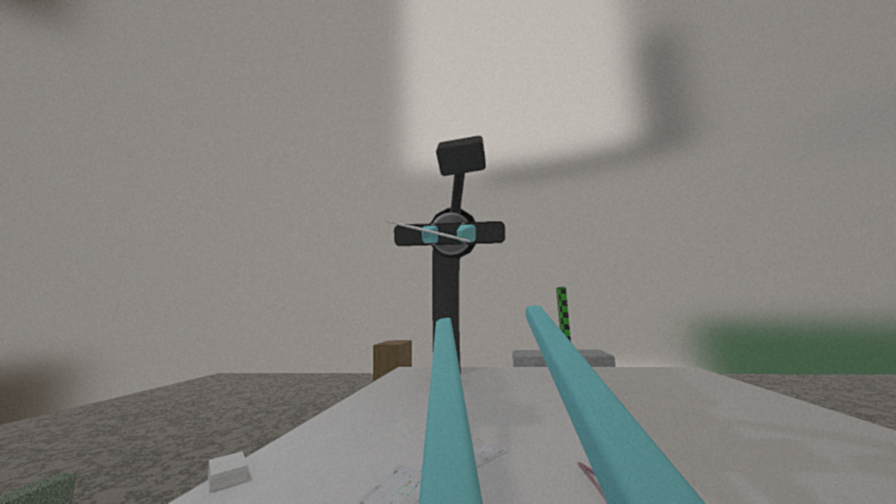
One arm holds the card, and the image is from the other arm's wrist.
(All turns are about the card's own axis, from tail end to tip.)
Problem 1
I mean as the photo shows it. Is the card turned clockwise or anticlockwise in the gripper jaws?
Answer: clockwise
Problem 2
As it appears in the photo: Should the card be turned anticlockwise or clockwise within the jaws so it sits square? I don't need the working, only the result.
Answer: anticlockwise
